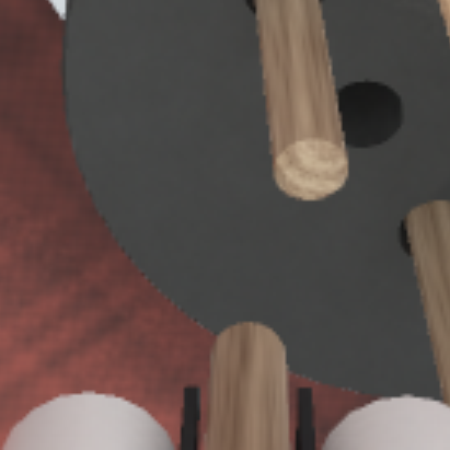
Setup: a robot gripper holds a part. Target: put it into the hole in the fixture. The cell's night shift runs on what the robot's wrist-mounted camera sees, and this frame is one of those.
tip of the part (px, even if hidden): (248, 354)
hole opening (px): (364, 114)
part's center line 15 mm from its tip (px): (247, 443)
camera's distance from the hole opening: 18.5 cm
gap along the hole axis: 36 mm
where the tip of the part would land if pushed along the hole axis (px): (229, 104)
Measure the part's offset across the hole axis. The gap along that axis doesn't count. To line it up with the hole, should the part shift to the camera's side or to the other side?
the other side
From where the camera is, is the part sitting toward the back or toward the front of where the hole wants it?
front
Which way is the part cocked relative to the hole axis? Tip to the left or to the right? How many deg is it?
right, 1°
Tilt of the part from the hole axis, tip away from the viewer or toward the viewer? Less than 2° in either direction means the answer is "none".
away
